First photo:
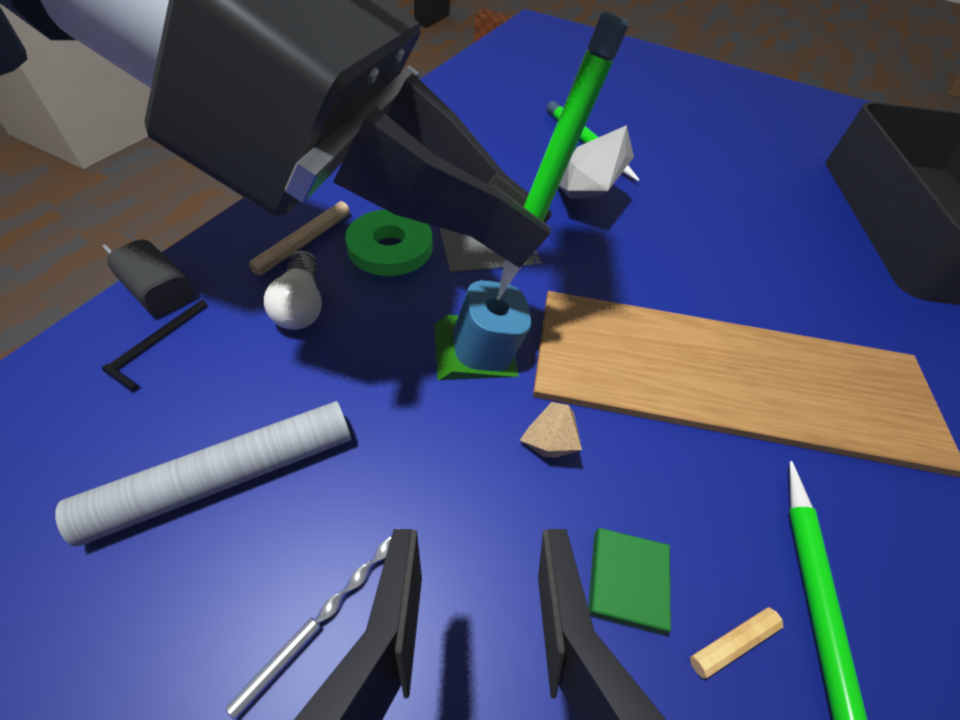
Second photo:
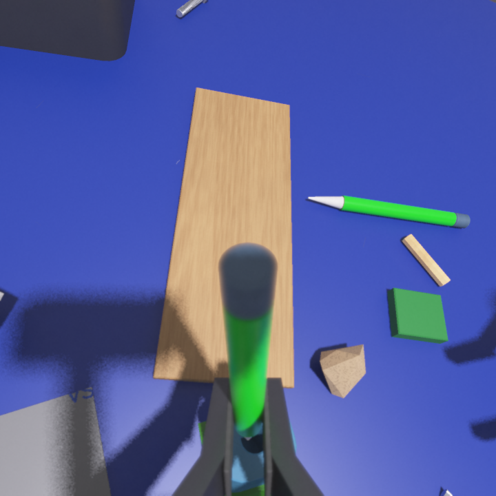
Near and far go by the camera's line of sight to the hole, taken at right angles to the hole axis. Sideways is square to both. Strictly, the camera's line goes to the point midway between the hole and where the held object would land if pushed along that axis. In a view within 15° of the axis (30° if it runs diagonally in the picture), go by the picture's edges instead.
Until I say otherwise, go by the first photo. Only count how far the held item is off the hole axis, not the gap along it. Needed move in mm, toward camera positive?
2.8 mm
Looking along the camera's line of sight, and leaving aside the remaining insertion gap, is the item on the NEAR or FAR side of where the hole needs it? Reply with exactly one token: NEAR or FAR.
FAR
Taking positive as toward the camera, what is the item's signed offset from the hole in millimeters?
-2.8 mm
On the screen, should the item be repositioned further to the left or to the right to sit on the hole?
It should be repositioned further to the right.
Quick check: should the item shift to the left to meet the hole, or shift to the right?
It should shift to the right.
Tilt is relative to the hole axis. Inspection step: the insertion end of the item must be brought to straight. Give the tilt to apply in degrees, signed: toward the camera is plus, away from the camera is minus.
-8°
